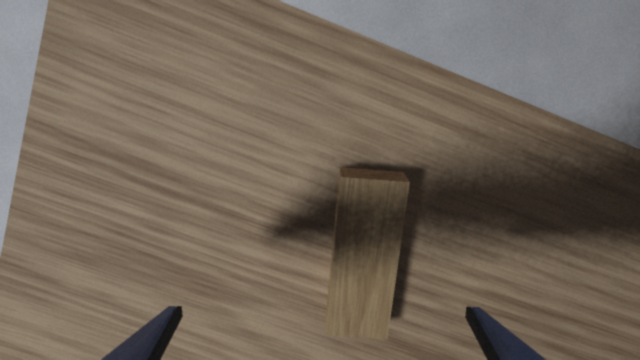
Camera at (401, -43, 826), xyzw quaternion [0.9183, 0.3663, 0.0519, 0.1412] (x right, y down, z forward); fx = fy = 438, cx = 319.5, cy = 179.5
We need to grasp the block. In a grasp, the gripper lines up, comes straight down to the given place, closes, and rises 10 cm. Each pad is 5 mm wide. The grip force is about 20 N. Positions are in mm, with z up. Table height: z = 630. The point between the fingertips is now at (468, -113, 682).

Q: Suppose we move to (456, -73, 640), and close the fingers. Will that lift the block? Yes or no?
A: Yes

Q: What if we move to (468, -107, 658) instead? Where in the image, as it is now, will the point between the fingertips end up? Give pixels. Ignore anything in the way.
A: (332, 269)

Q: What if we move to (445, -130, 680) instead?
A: (249, 300)

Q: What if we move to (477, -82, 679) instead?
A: (398, 269)

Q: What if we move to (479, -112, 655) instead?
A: (342, 290)

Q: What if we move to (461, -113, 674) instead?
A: (310, 288)

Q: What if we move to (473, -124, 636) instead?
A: (314, 276)

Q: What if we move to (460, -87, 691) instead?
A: (357, 265)
